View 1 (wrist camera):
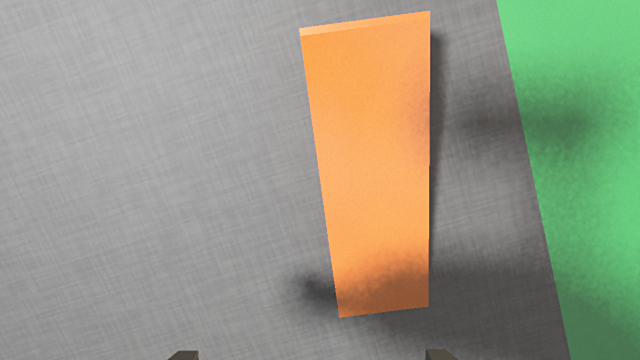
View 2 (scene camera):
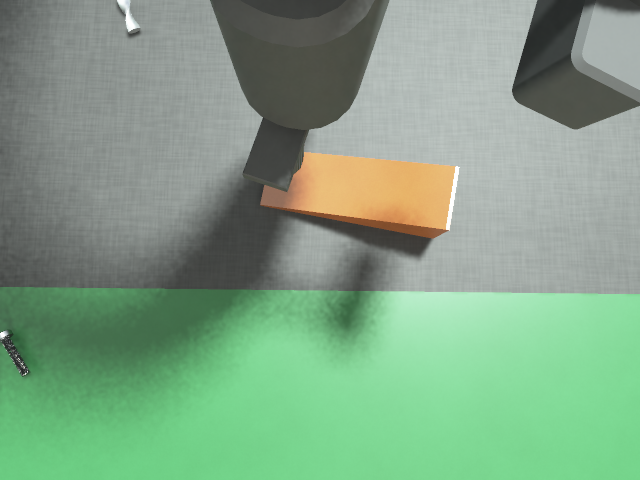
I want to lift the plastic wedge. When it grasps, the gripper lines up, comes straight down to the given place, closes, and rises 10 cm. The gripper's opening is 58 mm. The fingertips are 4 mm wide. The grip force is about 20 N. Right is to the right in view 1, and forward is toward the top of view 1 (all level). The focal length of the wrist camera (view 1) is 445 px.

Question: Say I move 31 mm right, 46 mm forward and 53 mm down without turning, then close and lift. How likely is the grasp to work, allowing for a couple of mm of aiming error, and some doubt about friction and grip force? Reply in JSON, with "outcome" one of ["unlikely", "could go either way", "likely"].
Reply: {"outcome": "could go either way"}
